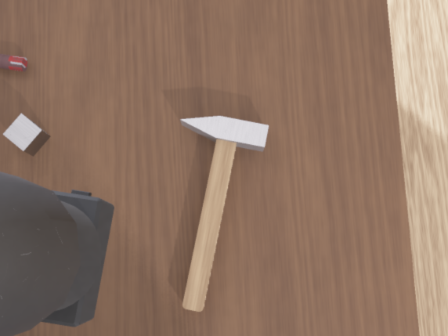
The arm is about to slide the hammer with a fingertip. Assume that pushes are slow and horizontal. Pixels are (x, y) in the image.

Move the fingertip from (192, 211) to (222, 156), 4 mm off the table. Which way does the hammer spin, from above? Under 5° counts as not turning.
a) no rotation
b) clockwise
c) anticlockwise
c
